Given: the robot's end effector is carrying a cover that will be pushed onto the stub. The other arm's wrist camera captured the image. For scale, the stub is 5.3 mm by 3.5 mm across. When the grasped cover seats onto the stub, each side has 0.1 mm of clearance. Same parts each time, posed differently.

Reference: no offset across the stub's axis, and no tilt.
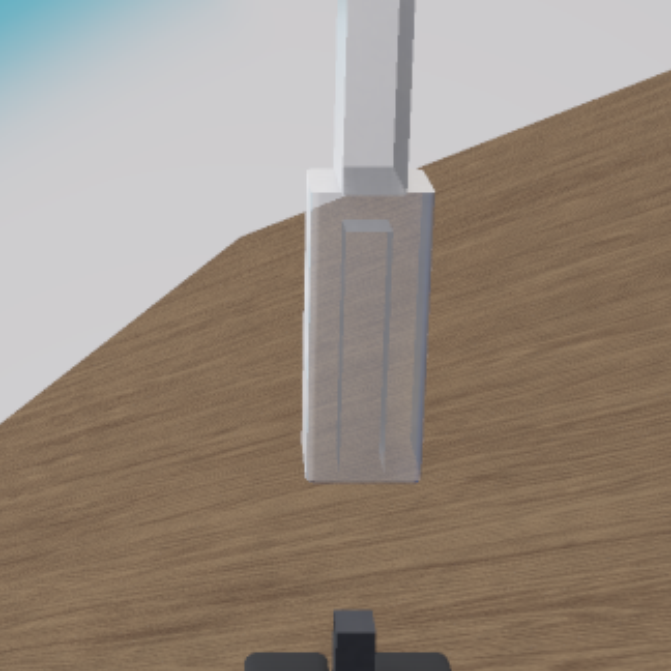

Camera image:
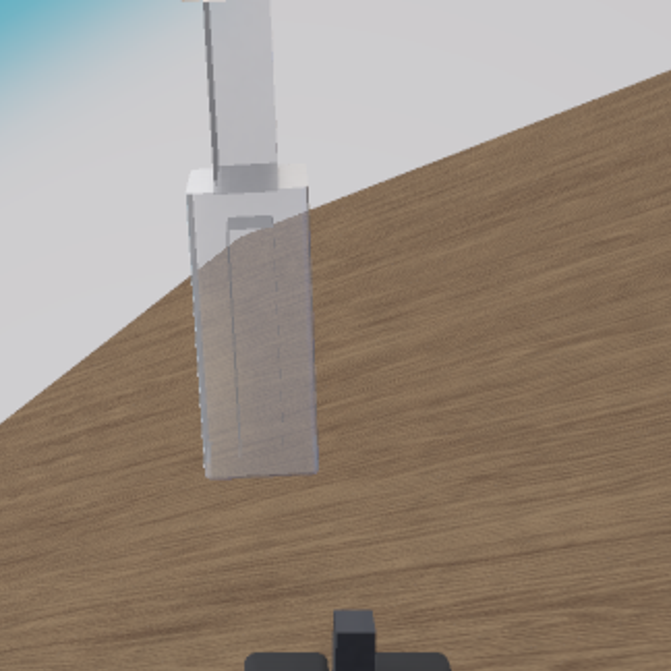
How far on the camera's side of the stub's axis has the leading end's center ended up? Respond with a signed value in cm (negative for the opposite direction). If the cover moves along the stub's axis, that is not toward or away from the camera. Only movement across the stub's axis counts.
-0.14

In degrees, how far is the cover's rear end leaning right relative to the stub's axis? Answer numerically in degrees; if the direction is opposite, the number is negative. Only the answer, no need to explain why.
-3.3
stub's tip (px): (354, 621)
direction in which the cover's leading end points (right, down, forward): [0.06, 0.89, 0.45]

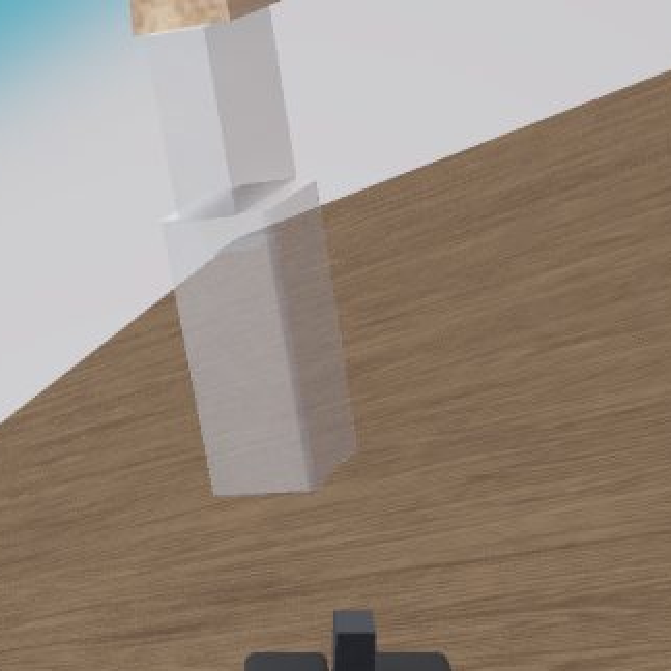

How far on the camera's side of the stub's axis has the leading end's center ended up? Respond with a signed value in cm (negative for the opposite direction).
-0.12

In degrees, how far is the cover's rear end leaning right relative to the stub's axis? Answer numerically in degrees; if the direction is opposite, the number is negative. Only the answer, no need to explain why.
-10.2
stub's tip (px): (354, 621)
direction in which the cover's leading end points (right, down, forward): [0.18, 0.88, 0.43]

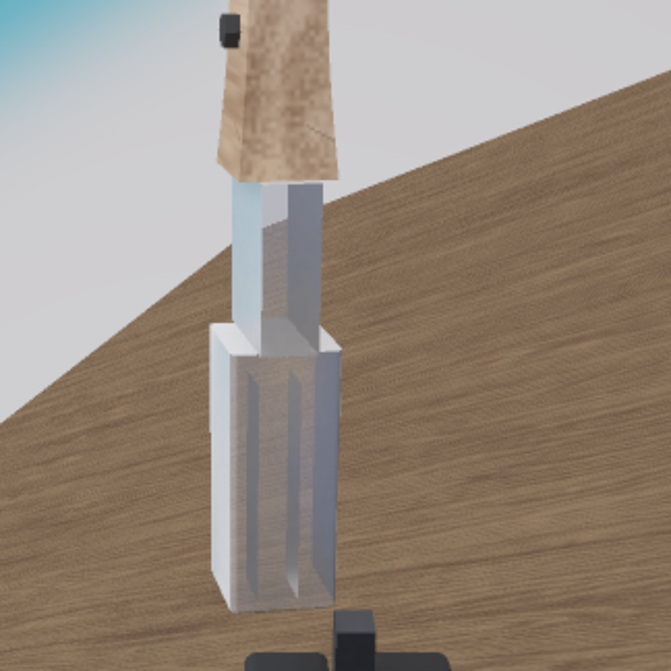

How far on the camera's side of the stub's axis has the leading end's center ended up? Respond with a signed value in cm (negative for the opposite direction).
-0.60

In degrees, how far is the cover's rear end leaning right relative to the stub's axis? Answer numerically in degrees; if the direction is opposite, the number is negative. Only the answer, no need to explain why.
0.0
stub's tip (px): (354, 621)
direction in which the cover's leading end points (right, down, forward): [0.00, 0.89, 0.45]

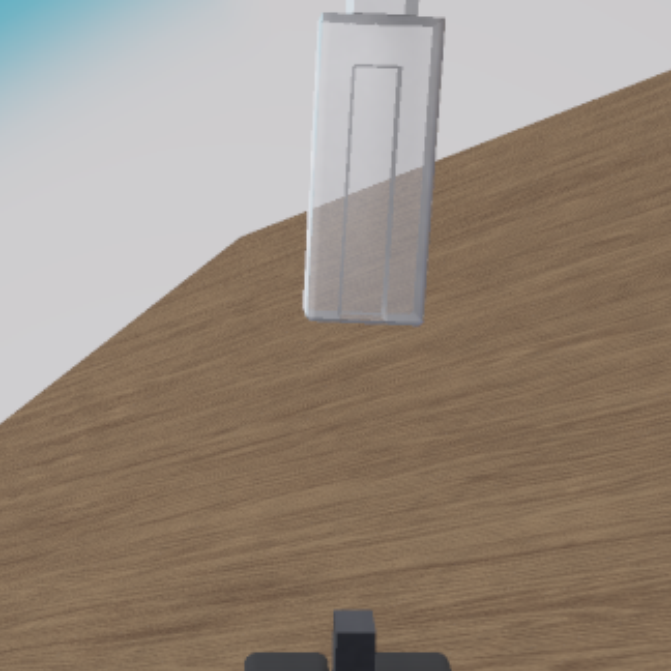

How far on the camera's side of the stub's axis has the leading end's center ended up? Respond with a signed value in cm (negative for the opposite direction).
-0.35

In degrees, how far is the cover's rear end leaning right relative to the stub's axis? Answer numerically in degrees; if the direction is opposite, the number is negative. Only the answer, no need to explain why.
1.8
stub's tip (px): (354, 621)
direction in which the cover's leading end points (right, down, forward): [-0.04, 0.95, 0.32]

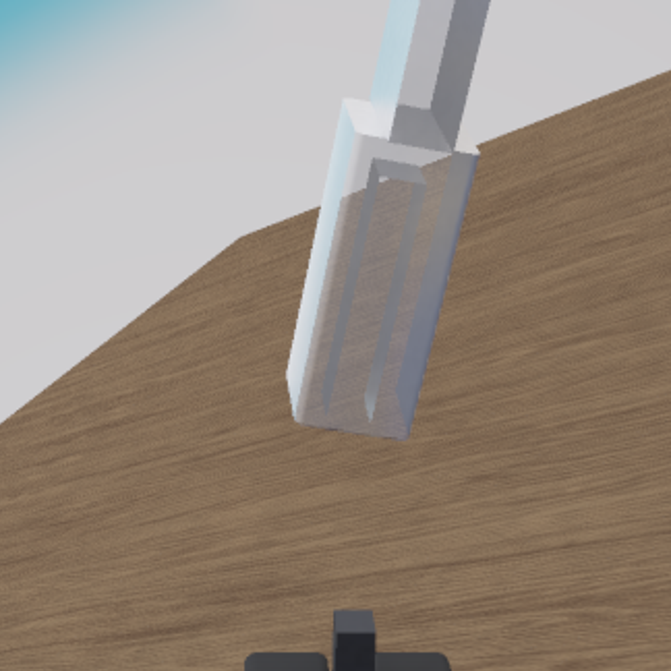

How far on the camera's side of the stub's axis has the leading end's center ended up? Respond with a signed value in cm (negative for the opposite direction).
0.13

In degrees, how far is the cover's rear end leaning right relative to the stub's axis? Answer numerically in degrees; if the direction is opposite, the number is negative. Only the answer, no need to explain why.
10.7
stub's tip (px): (354, 621)
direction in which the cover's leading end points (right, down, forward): [-0.18, 0.83, 0.52]

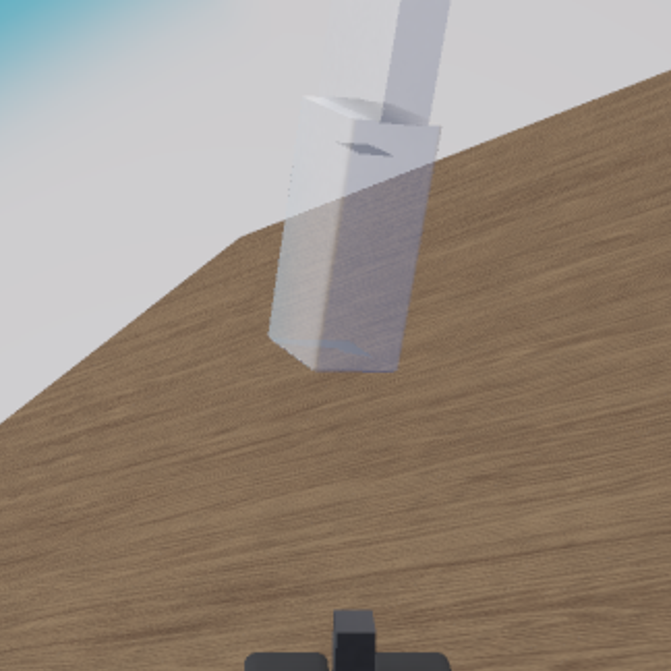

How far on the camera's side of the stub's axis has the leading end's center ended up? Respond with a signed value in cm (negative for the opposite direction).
-2.88

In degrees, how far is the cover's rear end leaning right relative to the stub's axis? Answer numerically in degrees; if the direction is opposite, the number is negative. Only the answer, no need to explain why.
7.7
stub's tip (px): (354, 621)
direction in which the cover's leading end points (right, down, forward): [-0.13, 0.88, 0.46]

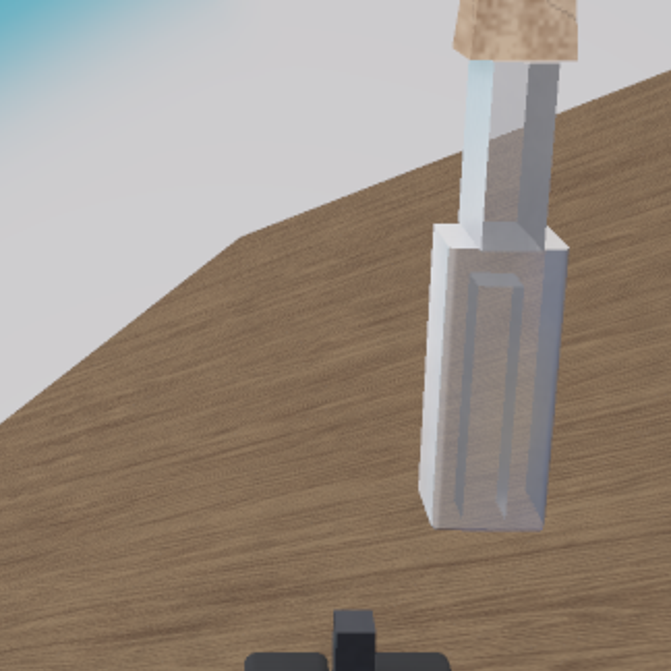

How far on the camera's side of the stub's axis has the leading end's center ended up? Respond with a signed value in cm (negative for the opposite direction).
-0.20

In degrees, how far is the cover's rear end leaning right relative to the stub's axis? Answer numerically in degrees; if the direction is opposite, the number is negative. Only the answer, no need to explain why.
0.6
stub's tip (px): (354, 621)
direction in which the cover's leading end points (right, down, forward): [-0.01, 0.90, 0.43]
